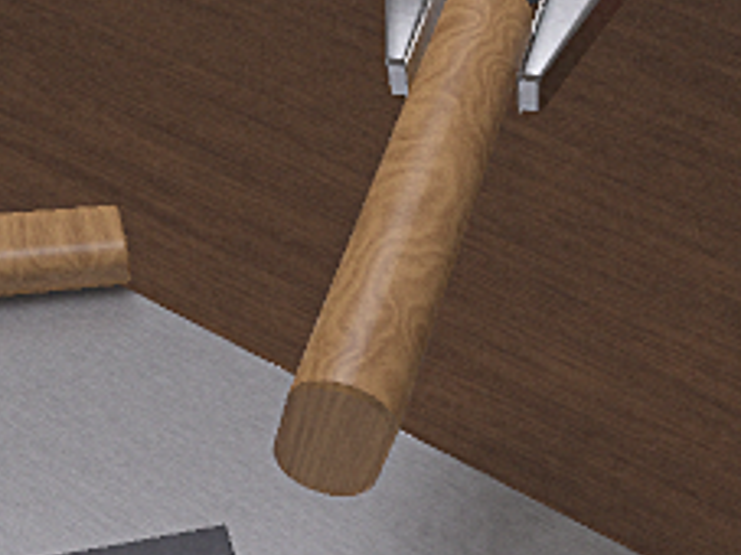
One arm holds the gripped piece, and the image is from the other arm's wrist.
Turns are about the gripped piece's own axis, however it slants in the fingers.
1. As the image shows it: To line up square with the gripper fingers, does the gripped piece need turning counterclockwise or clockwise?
Counterclockwise
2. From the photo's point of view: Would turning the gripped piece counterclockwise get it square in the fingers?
Yes
